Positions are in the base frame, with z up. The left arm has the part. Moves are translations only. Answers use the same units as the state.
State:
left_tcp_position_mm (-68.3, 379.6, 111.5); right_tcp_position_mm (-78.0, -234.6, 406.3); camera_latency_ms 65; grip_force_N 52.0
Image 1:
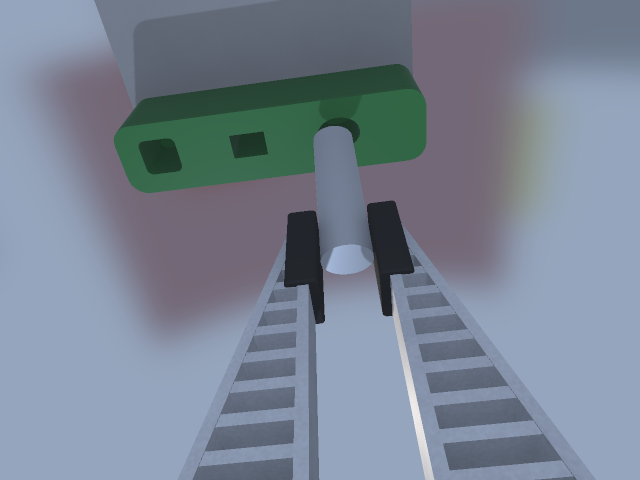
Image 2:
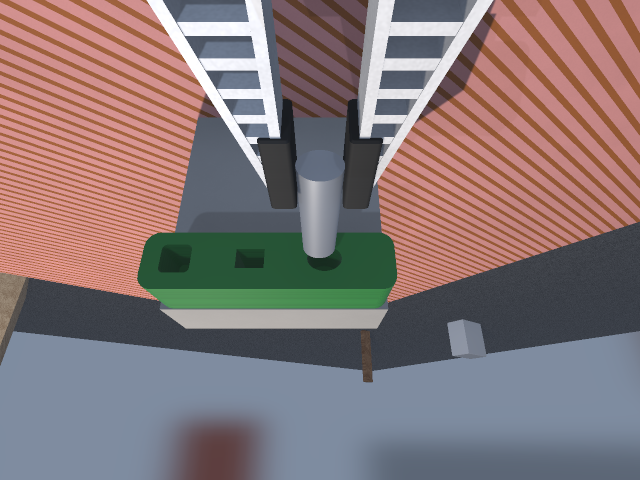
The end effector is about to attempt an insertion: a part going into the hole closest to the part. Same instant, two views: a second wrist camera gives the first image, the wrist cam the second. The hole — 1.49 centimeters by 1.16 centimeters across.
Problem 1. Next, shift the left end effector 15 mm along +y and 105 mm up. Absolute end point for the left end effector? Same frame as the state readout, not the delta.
(-68.3, 394.6, 216.5)
